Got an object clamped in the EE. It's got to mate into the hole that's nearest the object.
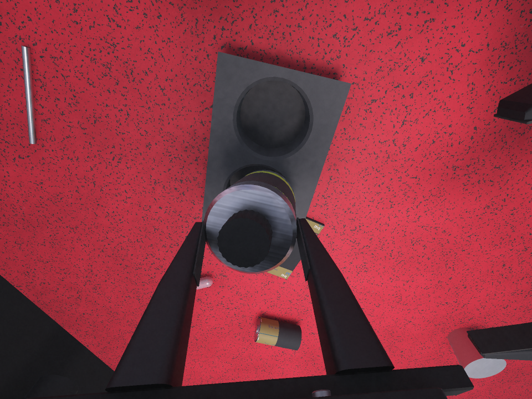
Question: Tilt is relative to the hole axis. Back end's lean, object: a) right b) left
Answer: b

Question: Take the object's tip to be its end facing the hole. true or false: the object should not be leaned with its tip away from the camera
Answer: true

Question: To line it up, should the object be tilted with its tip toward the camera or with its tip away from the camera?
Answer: Tilt it 14° with its tip toward the camera.

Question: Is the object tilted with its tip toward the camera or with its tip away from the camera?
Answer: It's tilted 14° with its tip away from the camera.

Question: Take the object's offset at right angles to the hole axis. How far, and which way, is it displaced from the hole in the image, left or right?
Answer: 6 mm right
